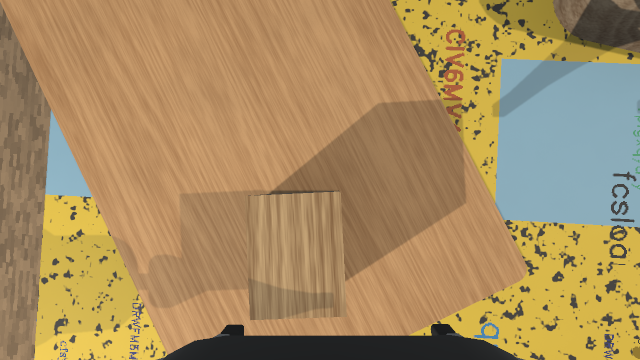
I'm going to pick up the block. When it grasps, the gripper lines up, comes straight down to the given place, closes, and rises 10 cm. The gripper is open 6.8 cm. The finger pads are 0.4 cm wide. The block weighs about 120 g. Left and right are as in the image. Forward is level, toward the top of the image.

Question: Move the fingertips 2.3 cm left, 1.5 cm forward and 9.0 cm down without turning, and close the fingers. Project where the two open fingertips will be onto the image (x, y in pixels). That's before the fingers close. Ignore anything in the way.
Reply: (241, 252) and (354, 251)

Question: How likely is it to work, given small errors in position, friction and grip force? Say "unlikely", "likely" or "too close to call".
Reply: likely
